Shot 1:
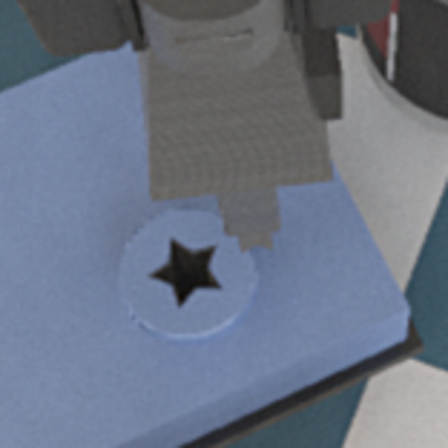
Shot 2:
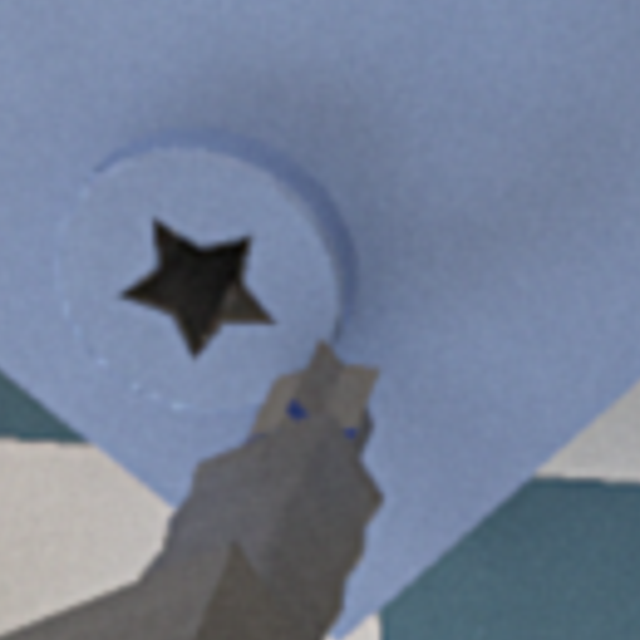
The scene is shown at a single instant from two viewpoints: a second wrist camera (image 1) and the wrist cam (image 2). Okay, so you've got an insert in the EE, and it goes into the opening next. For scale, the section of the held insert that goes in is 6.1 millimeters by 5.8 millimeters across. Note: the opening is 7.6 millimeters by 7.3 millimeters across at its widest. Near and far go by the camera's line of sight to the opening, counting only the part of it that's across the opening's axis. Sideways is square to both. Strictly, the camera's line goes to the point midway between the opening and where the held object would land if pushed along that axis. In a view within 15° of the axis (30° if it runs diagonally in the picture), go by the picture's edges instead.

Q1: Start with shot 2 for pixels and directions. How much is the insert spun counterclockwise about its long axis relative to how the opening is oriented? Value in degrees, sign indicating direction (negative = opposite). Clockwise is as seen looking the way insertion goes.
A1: -19
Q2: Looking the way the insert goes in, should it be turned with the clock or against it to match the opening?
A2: Against it
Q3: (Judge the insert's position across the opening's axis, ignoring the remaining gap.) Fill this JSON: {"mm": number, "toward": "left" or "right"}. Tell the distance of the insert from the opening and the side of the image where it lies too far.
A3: {"mm": 8.9, "toward": "right"}
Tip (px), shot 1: (255, 231)
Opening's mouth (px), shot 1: (187, 270)
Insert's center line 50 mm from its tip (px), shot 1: (222, 43)
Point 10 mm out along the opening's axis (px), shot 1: (178, 243)
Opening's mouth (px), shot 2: (199, 287)
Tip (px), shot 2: (333, 386)
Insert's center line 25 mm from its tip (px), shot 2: (230, 621)
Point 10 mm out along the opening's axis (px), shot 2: (152, 367)
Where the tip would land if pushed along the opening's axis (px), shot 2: (333, 385)
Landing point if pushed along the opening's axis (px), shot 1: (255, 232)
